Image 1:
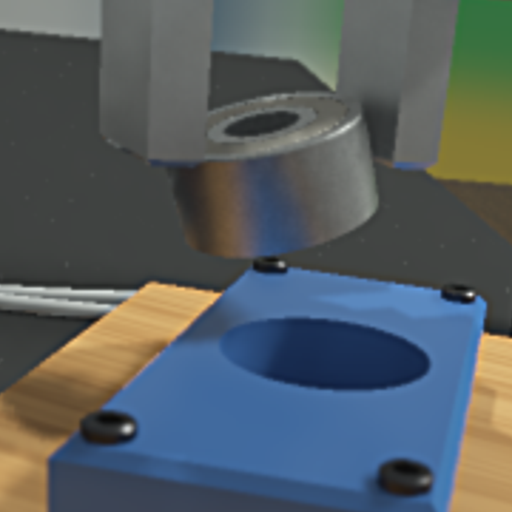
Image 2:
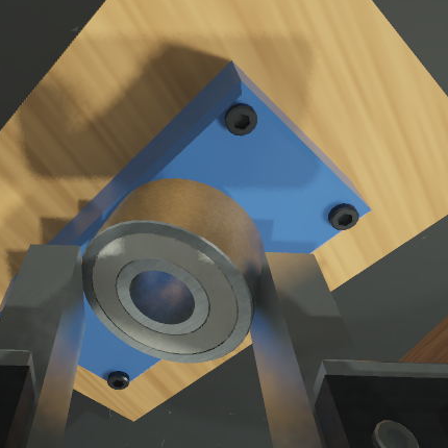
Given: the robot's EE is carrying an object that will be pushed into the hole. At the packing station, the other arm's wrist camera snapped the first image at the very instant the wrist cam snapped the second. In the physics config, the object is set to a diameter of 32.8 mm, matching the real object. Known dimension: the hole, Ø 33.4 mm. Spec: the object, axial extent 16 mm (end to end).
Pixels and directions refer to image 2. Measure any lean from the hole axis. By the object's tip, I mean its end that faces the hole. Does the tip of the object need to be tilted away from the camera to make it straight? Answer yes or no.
no

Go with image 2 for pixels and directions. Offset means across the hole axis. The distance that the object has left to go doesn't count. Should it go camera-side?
No.

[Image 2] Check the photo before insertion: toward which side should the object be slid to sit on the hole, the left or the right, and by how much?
The left, 3.3 mm

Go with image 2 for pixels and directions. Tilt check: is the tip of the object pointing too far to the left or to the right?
right

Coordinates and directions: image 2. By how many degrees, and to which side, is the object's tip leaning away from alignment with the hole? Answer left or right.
18 degrees, right
